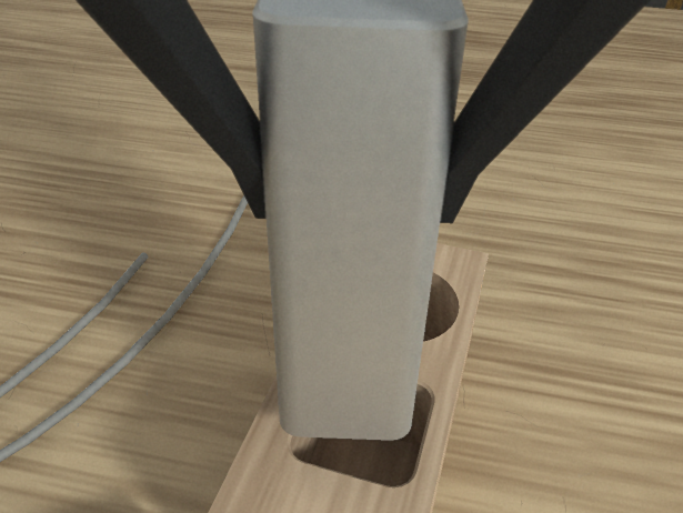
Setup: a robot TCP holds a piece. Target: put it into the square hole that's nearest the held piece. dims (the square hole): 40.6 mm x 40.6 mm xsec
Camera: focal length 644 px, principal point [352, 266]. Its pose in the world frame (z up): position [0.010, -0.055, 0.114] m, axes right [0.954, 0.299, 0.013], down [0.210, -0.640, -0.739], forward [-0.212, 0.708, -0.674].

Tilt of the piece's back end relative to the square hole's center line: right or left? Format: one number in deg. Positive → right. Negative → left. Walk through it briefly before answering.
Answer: Tip at [346, 388]
50 mm back along its center line: [351, 267]
If it were straight, that would be at [348, 274]
The difference has a component of 2.8 px right
At about 3.71 px/mm, that's 2.8 / 3.71 = 0.8 mm
Its back end leans asin(0.8 / 50) = 1° that way, so its tip points left
=> 1
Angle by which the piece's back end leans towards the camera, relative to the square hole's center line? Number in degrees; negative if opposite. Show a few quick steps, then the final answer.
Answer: If it were straight, the piece would be seen about 37° from end-on
It's seen about 40° from end-on
Its back end leans 40 - 37 = 3° farther from the camera, so its tip points closer to the camera
=> -3
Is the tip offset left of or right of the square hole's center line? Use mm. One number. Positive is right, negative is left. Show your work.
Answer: Tip at [346, 388], square hole at [363, 418]
Gap along the axis ≈ 13.7 mm
Pushed straight in, it lands at [346, 413]
Its miss has a component of 16.9 px left
Scale that way ≈ 3.0 px/mm
Offset = 16.9 / 3.0 = 5.6 mm
=> -5.6
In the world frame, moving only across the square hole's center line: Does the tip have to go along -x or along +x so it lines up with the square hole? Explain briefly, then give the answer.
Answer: Move right ≈ 5.6 mm, along [0.96, 0.27, 0.00]
Move farther from the camera ≈ -1.9 mm, along [-0.27, 0.96, 0.00]
x: 5.6 × 0.96 + -1.9 × -0.27 = 5.9 mm
=> +x
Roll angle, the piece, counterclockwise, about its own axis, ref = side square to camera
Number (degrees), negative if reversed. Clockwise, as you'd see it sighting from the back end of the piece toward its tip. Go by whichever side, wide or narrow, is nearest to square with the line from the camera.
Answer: 0
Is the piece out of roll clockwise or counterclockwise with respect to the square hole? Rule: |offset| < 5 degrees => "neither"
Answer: Counterclockwise
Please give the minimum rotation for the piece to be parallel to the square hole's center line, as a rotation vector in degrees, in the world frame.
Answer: [4, 0, 0]
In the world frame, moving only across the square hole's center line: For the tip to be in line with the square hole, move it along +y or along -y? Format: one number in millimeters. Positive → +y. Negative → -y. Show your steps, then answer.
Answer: Move right ≈ 5.6 mm, along [0.96, 0.27, 0.00]
Move farther from the camera ≈ -1.9 mm, along [-0.27, 0.96, 0.00]
y: 5.6 × 0.27 + -1.9 × 0.96 = -0.3 mm
=> -0.3
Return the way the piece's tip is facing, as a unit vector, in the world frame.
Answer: [0.00, -0.06, -1.00]
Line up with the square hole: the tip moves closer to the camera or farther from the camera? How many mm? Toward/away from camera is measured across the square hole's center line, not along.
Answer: 1.9 mm closer
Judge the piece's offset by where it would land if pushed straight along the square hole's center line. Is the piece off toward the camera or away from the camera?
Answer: away from the camera
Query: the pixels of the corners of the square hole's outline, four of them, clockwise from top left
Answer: [325, 358], [435, 386], [408, 490], [283, 454]
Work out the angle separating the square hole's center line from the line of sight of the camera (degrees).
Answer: 34
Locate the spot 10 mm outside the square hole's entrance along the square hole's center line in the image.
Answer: [364, 400]
